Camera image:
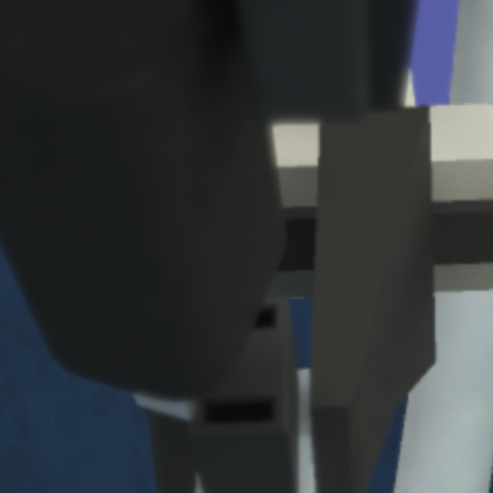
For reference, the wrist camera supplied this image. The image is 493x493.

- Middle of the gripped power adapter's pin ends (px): x=188, y=359
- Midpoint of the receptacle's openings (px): x=239, y=362
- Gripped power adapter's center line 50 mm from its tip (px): x=106, y=67
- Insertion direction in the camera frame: [0.02, 0.54, 0.84]
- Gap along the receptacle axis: 1 mm
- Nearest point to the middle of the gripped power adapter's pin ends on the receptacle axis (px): x=238, y=357
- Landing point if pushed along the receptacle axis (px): x=190, y=364

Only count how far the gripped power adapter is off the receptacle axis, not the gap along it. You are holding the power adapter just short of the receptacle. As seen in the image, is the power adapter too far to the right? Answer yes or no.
No

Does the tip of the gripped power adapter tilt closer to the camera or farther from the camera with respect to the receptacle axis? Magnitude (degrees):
Farther, 8 degrees

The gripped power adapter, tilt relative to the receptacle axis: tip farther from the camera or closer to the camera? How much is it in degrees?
Farther, 8 degrees

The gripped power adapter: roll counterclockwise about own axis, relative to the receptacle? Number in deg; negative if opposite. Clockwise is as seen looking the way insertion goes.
-20

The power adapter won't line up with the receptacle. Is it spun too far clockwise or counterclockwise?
It's spun 20° too far clockwise.
